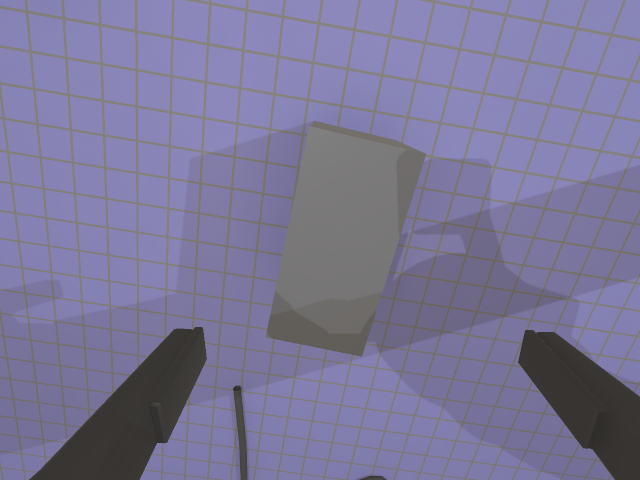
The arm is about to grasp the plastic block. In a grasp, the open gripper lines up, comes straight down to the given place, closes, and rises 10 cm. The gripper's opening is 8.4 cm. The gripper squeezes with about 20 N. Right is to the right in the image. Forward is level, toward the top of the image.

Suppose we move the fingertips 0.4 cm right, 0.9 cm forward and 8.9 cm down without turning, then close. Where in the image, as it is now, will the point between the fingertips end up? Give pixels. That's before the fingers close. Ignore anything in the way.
(353, 218)

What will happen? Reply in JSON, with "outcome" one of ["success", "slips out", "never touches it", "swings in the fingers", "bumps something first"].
{"outcome": "success"}

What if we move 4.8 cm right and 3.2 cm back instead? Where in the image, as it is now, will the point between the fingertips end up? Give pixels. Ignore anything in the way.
(521, 436)

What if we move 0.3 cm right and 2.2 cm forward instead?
(376, 267)
